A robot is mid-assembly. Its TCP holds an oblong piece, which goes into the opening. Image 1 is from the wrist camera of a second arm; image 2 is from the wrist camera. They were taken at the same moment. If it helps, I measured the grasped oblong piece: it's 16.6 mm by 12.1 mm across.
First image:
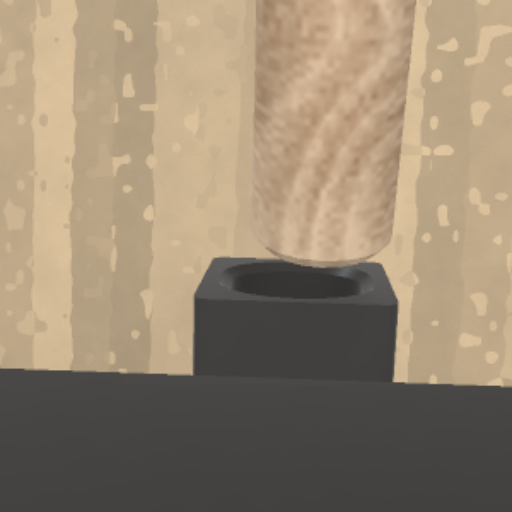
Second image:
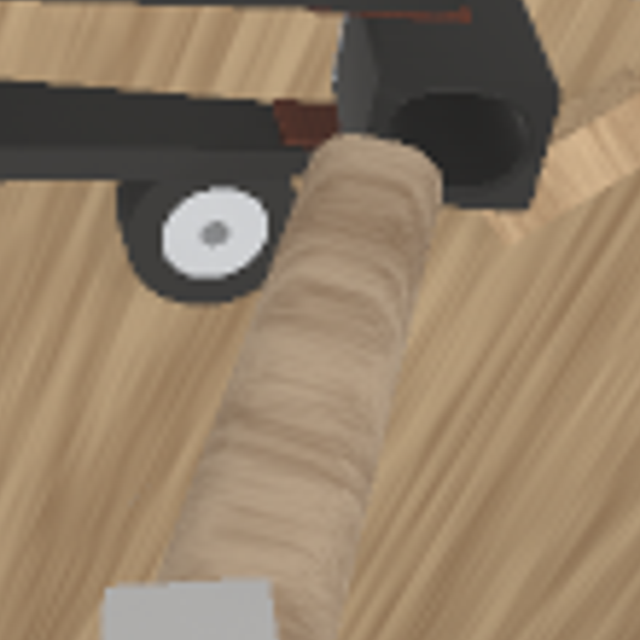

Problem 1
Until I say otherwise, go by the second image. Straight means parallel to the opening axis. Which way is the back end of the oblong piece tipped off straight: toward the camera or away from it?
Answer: The back end is tipped toward the camera.

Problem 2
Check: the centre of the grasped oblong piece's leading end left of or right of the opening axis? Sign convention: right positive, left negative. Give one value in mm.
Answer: -11

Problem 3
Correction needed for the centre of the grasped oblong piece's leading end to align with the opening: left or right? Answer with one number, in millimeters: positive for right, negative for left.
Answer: 11

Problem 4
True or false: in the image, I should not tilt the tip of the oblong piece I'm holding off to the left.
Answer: False

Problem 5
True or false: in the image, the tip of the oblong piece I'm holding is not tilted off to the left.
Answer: True

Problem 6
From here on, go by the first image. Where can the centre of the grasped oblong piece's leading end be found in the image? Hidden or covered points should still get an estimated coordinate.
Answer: (320, 232)

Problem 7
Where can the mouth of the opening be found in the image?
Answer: (296, 278)

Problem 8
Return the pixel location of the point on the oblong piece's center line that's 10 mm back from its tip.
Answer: (327, 121)

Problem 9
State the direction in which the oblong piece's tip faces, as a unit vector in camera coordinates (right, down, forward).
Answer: [-0.03, 0.84, 0.55]

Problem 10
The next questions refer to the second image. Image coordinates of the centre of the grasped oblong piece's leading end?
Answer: (376, 177)

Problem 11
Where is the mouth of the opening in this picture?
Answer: (456, 144)

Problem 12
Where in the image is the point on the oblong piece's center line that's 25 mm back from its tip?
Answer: (341, 292)

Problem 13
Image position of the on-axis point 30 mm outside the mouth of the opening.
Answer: (500, 286)

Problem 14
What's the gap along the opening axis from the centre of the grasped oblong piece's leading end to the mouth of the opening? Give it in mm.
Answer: 6 mm

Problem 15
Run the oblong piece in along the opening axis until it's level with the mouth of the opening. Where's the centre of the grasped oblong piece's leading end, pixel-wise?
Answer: (369, 150)

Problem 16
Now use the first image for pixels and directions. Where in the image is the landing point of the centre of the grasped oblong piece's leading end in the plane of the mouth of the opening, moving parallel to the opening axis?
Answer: (318, 300)
